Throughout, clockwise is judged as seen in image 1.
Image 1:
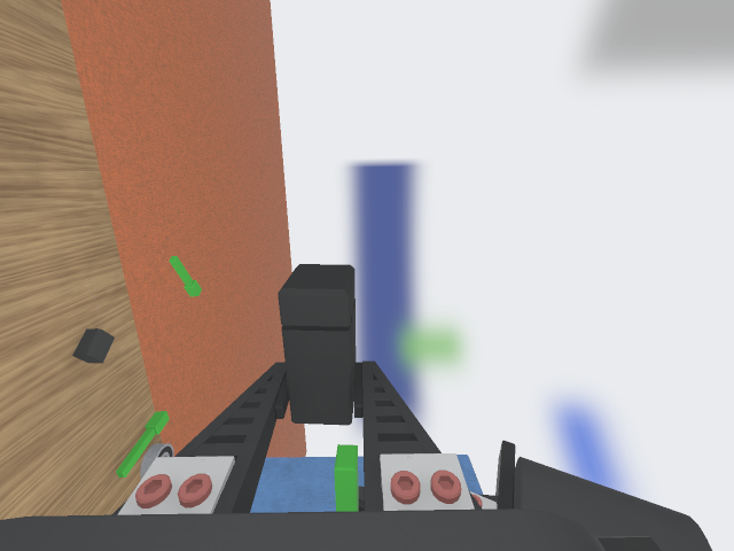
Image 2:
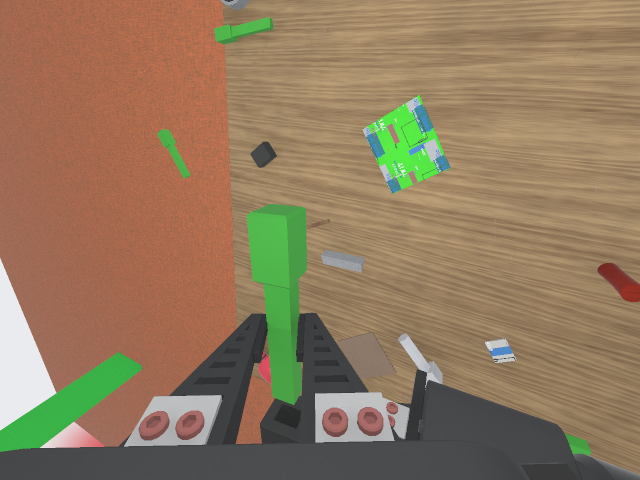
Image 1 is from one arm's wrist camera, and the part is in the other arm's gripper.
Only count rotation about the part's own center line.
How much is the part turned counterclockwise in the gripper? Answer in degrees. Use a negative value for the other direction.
23
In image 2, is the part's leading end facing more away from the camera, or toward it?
Away
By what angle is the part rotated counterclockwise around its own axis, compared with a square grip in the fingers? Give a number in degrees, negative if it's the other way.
23
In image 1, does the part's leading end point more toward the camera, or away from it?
Toward
